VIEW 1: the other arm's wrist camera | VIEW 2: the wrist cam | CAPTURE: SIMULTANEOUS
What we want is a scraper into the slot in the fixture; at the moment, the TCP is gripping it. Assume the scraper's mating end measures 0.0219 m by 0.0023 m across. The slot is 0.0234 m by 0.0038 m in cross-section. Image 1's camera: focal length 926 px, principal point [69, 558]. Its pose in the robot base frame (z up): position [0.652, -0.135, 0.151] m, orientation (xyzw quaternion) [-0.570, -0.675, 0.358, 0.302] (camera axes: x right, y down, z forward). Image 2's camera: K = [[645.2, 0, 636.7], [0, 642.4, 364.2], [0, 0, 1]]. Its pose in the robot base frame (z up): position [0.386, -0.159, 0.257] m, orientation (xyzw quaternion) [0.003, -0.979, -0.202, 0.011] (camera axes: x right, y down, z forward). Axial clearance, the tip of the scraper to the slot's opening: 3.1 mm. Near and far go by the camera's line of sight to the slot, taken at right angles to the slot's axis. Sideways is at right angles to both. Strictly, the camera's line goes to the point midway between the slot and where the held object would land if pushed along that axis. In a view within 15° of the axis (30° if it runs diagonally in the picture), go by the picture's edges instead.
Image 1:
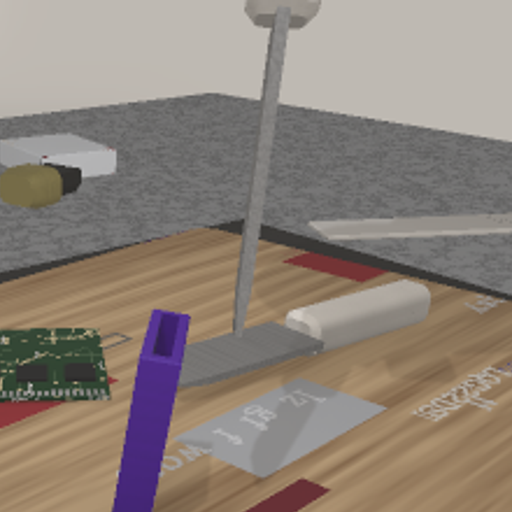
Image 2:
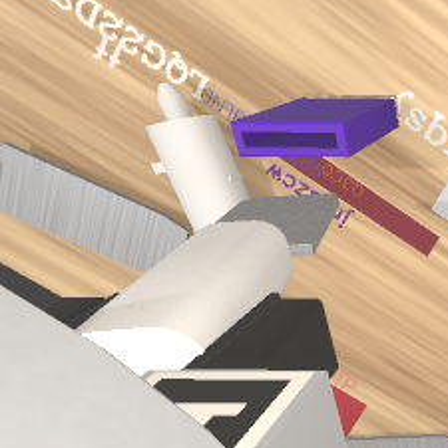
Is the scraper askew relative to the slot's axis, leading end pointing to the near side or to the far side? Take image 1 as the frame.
near side

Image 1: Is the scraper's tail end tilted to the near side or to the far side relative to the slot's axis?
far side

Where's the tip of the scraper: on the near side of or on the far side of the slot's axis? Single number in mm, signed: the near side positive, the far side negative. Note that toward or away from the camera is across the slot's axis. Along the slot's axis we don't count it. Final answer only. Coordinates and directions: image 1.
0.2

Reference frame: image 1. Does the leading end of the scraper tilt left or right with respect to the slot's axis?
right

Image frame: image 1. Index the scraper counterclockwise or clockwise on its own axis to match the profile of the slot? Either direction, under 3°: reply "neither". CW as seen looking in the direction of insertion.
neither

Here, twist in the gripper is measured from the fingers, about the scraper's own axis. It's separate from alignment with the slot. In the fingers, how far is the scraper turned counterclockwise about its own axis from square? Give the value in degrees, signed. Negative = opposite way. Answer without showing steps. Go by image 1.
1
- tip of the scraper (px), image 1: [236, 332]
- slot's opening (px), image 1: [166, 334]
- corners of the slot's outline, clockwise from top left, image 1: [162, 313], [179, 316], [171, 357], [151, 354]
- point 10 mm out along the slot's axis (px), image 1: [175, 286]
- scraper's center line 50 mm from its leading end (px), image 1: [275, 53]
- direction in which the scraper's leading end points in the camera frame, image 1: [-0.08, 0.94, 0.32]
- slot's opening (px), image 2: [290, 140]
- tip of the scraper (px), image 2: [296, 197]
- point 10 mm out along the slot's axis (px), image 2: [271, 148]
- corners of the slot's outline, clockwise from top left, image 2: [240, 131], [335, 132], [338, 148], [245, 147]
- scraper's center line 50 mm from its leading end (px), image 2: [253, 246]
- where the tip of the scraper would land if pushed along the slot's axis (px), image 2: [301, 194]
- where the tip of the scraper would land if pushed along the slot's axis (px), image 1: [233, 347]

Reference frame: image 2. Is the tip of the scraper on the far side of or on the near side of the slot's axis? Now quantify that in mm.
far side, 6.5 mm

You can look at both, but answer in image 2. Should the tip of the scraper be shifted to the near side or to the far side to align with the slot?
near side
